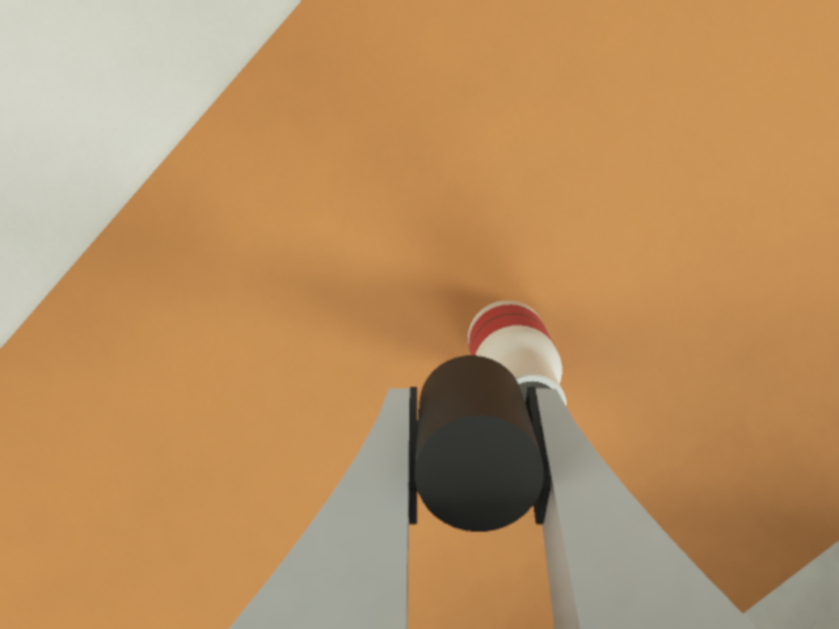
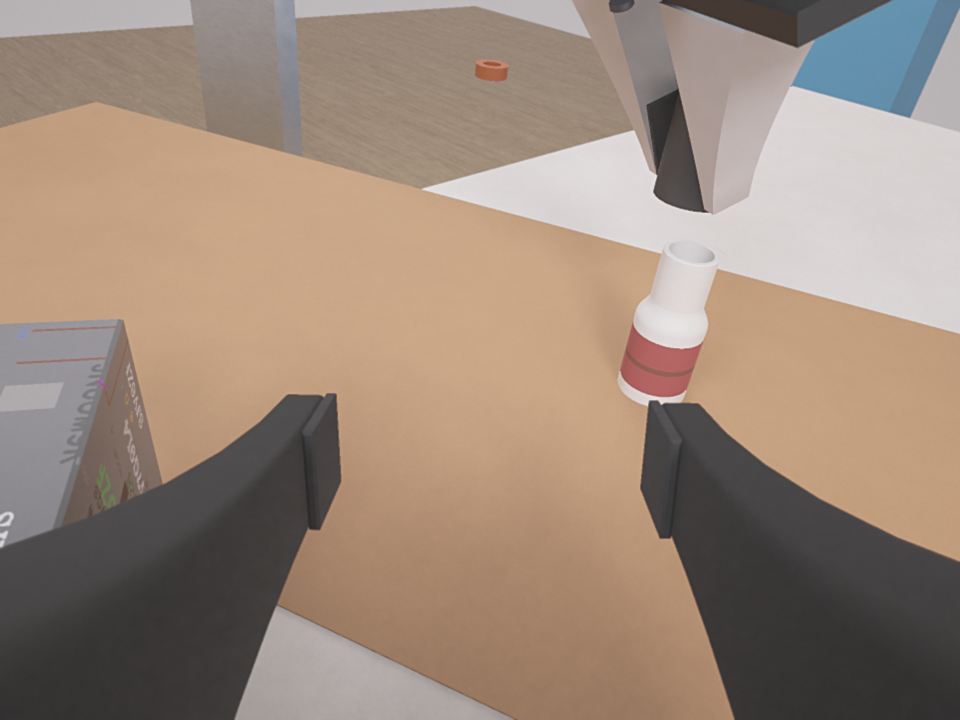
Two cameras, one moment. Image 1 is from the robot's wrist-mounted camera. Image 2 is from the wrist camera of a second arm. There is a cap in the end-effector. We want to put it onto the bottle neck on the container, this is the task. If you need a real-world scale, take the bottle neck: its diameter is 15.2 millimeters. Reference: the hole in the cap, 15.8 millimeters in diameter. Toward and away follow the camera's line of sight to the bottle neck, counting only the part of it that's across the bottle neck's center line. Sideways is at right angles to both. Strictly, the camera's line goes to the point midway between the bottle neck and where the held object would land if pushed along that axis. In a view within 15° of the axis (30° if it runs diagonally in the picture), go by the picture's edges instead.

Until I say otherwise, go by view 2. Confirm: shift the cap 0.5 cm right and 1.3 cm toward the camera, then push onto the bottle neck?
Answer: Yes. It's already straight, so go ahead.
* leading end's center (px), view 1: [470, 403]
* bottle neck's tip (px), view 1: [530, 408]
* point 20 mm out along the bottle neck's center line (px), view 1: [545, 453]
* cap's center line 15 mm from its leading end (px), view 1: [474, 436]
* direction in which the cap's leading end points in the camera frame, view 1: [0.02, -0.27, 0.96]
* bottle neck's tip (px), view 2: [691, 252]
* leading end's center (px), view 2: [688, 198]
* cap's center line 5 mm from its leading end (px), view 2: [694, 181]
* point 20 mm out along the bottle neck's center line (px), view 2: [713, 181]
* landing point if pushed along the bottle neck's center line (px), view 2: [680, 229]
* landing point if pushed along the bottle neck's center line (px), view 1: [468, 385]
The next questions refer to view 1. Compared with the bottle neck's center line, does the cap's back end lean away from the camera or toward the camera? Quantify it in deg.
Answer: 2 deg toward
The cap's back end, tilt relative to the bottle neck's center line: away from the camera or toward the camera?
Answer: toward
